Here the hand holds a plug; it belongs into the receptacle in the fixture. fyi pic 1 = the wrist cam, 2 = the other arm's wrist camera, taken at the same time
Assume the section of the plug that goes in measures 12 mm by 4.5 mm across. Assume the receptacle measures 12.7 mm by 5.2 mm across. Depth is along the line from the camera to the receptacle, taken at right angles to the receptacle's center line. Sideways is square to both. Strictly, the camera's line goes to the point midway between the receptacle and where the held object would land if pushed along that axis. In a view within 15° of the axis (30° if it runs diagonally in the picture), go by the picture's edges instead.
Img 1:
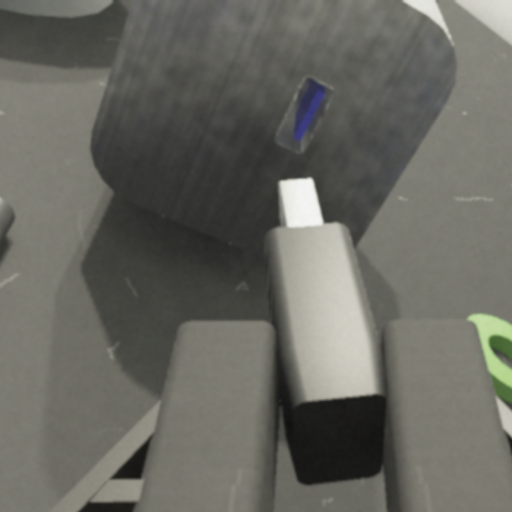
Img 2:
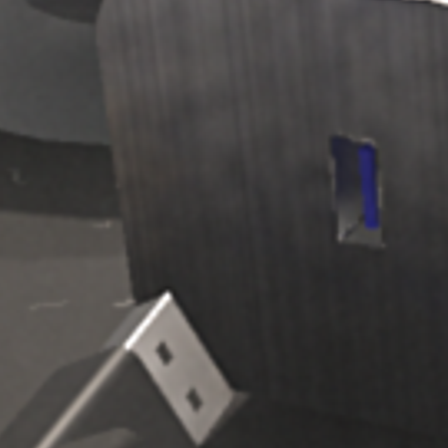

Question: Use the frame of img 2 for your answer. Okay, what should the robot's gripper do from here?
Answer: Tilt the plug's tail end 6.0 deg up in the image and 6.1 deg away from the camera, pivoting on its tip. Roll it 27.5 deg clockwise, as seen from its tail end. Then guide it straight in.
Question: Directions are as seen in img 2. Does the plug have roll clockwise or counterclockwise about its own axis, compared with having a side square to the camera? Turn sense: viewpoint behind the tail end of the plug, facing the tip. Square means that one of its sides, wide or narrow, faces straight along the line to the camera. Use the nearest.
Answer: Clockwise
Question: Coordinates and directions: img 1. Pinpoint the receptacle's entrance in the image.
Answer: (304, 116)
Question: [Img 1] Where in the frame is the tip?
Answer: (297, 218)
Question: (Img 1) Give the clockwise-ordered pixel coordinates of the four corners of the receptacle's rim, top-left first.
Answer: (306, 76), (334, 90), (301, 153), (275, 140)
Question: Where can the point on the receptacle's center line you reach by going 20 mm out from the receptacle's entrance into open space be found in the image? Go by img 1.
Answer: (301, 168)
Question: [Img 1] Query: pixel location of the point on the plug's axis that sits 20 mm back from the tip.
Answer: (315, 315)
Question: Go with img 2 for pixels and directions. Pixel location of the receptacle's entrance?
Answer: (356, 191)
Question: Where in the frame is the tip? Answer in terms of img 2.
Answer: (184, 351)
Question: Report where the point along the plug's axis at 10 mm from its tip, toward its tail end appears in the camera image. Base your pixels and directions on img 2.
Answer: (141, 408)
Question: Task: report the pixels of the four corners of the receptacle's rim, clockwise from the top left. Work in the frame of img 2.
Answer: (330, 135), (374, 142), (382, 247), (340, 239)
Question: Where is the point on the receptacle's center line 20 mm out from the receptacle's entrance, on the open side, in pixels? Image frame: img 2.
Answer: (265, 278)
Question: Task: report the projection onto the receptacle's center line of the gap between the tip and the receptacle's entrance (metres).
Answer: 0.0350
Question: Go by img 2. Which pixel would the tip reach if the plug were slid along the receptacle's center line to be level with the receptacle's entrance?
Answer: (354, 191)
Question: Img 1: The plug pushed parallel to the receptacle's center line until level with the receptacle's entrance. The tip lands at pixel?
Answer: (302, 115)
